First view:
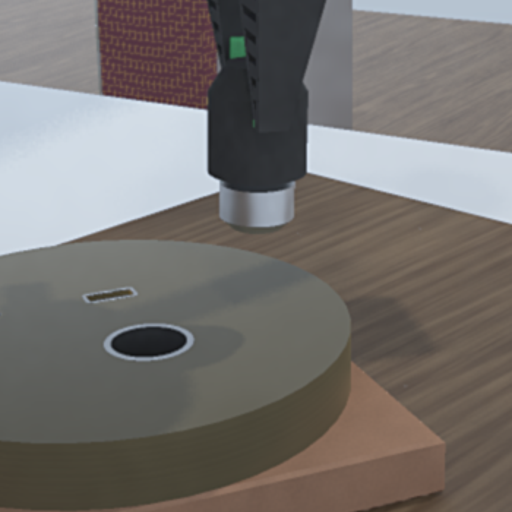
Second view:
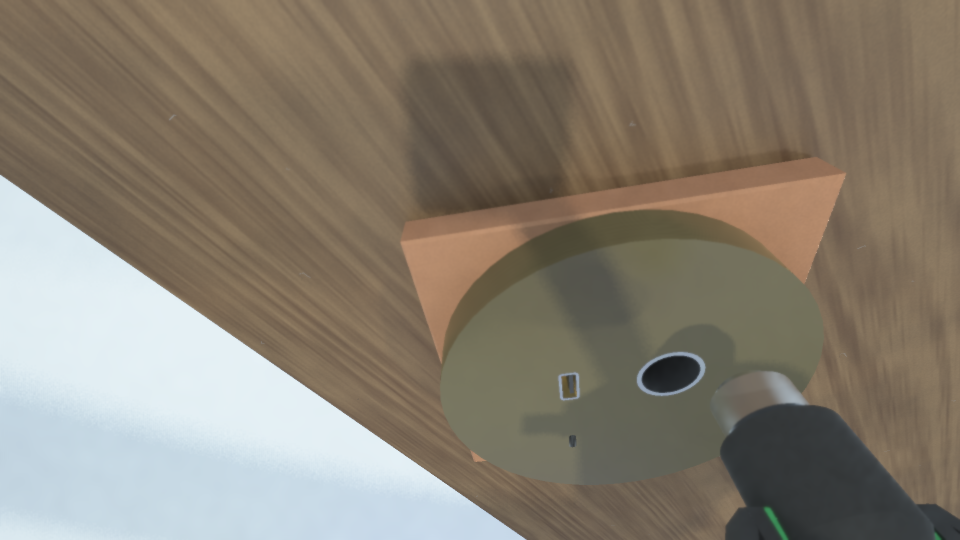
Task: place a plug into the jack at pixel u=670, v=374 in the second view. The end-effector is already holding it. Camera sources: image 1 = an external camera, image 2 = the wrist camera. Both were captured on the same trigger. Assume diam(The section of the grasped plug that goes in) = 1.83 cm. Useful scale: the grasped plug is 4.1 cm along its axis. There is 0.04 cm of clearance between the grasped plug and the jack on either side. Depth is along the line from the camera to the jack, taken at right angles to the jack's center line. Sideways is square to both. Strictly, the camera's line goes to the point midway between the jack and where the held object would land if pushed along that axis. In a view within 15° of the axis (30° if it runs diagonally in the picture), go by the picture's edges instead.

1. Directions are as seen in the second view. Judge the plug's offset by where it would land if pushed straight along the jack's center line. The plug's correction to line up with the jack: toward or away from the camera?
Away

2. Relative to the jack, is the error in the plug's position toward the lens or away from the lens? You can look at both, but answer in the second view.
Toward the lens

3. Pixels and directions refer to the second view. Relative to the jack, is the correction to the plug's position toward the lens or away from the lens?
Away from the lens

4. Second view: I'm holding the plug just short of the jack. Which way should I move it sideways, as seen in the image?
Left.

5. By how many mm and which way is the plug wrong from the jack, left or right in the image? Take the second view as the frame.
15.2 mm right

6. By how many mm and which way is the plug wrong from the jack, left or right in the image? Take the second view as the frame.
15.2 mm right

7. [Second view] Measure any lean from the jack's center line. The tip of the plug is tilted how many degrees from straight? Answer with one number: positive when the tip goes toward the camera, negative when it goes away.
-2°

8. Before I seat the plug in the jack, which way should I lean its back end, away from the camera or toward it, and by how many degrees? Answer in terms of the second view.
Away from the camera, by 2 degrees.
